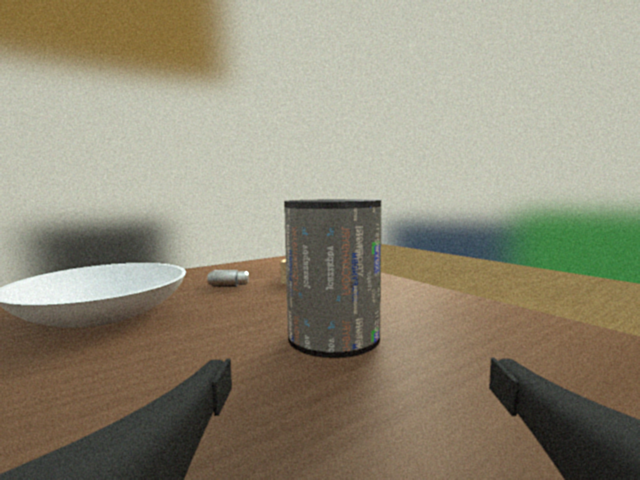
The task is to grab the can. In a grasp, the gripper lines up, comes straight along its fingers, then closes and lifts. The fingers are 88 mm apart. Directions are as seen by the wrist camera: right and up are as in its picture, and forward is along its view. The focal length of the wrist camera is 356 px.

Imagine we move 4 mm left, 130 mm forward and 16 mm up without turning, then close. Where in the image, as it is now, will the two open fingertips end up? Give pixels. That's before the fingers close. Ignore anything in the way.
[271, 282] and [395, 281]

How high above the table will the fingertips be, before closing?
53 mm

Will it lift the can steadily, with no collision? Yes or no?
No

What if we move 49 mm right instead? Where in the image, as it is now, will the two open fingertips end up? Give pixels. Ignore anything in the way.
[372, 373] and [632, 372]
